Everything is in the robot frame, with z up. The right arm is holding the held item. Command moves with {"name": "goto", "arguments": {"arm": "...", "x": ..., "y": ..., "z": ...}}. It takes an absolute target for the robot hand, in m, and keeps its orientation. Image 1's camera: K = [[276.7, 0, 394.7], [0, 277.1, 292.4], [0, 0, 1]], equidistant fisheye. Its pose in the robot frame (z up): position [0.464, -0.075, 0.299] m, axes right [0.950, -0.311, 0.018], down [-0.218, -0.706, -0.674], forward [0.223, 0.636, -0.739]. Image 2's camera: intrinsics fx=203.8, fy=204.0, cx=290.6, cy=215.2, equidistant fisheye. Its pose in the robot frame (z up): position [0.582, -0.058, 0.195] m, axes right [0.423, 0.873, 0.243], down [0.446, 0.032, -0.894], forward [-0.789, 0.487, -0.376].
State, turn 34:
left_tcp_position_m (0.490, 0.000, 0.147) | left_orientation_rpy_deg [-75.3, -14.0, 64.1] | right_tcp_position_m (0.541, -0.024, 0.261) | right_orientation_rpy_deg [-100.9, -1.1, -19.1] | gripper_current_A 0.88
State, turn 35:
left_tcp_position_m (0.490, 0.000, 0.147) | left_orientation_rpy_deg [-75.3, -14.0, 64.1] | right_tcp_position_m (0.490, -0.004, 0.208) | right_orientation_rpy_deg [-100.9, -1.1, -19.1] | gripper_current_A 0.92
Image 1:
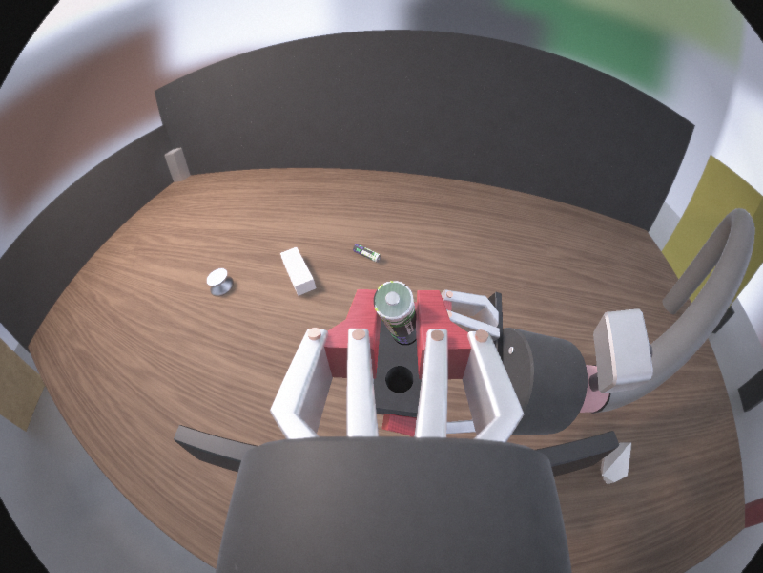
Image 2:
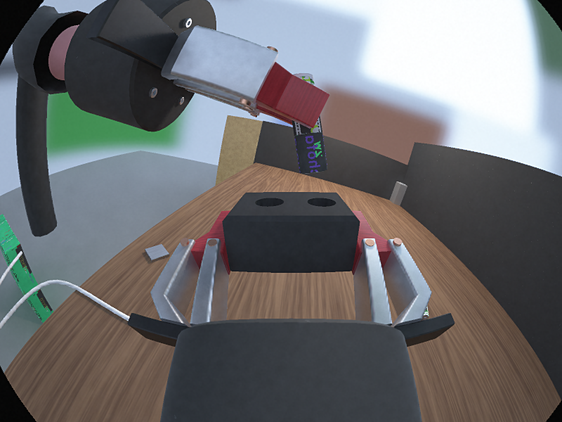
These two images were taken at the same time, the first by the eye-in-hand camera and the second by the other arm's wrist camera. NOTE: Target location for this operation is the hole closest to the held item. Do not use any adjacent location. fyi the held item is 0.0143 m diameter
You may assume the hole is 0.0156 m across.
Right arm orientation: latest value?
[-100.9, -1.1, -19.1]
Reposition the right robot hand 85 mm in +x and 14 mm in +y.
{"name": "goto", "arguments": {"arm": "right", "x": 0.575, "y": 0.010, "z": 0.208}}
